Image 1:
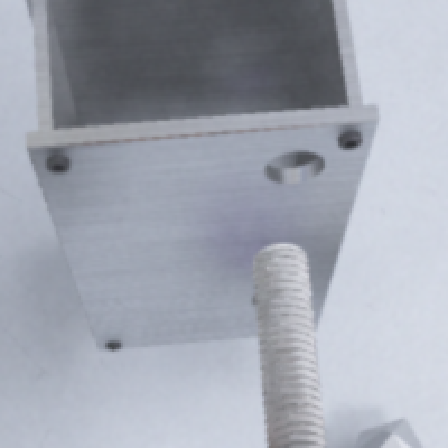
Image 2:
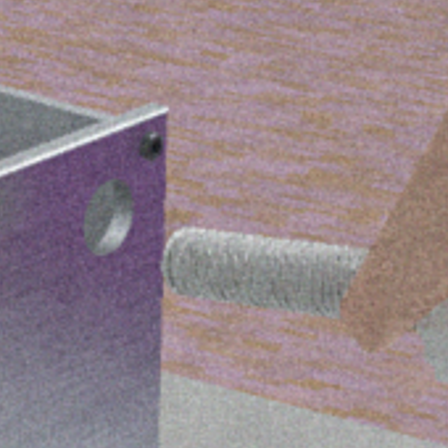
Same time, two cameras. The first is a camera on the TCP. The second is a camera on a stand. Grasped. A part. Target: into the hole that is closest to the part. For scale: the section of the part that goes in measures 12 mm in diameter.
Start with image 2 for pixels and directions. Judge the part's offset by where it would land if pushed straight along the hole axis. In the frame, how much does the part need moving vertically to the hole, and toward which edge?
3.4 mm, toward the top edge
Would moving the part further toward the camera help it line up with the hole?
No
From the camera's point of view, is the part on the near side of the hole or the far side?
The near side.
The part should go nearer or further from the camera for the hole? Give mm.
Further, 4.6 mm.
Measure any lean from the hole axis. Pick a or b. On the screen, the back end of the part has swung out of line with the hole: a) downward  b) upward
b
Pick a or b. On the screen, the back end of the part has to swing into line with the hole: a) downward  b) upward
a
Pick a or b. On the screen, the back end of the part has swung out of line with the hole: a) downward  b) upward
b
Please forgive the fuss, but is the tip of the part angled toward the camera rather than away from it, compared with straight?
No
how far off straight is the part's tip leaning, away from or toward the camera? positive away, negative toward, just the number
+6.6°
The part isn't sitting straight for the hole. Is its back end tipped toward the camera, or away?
Toward
